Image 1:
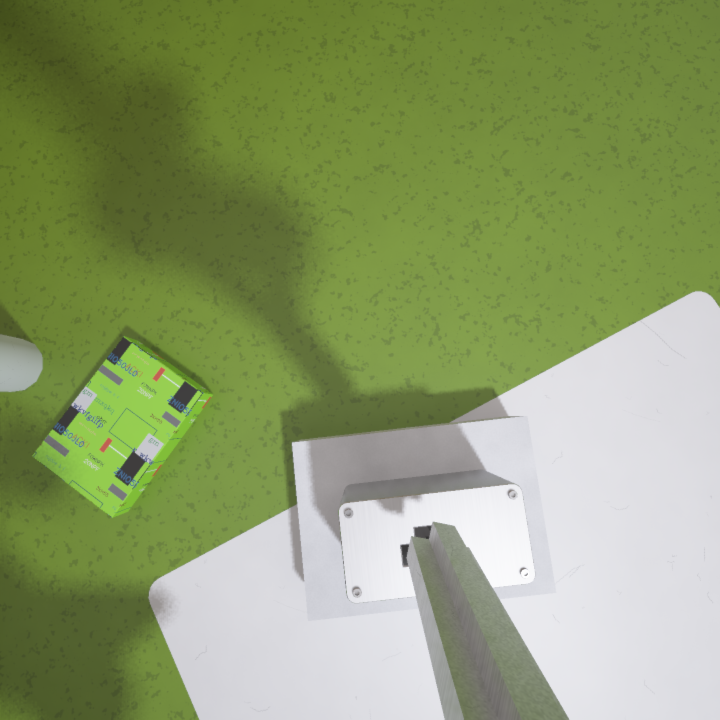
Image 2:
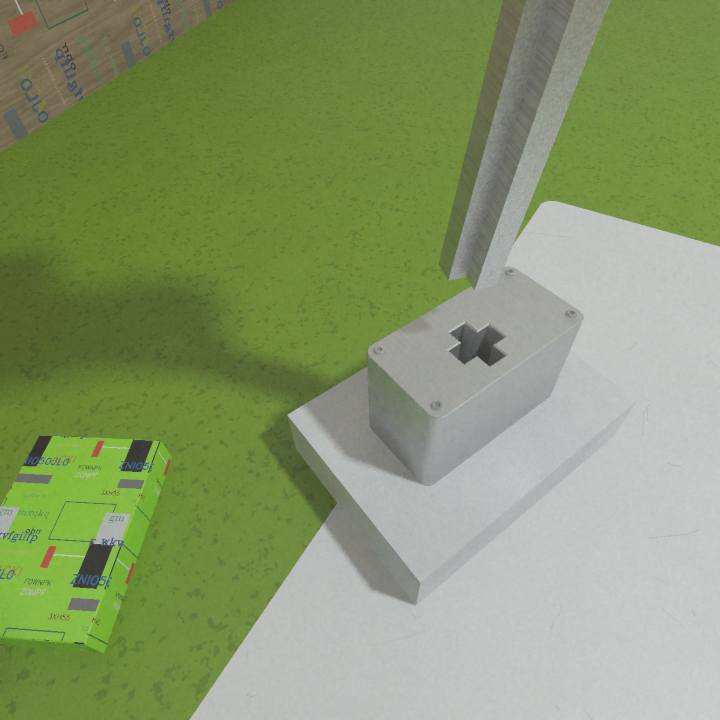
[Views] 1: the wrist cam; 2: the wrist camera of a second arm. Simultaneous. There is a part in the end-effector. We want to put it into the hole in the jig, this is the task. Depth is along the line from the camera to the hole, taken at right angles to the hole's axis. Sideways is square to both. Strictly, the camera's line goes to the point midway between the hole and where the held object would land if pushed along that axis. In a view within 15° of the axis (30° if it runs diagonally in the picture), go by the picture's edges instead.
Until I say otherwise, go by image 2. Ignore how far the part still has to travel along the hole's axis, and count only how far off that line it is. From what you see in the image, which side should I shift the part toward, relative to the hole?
The right
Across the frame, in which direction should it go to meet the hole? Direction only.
right
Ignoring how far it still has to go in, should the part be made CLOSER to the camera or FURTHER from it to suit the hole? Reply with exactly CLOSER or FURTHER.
CLOSER
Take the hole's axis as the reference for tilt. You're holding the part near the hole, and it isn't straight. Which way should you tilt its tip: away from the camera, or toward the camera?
toward
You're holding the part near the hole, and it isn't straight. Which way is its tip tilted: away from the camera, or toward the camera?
away
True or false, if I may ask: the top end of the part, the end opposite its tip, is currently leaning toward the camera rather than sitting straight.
True
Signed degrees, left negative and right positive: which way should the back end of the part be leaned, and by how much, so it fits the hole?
-6°
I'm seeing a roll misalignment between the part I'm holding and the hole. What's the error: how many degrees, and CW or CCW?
18° CW
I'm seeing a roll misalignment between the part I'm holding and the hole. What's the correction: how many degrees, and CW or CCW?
18° CCW
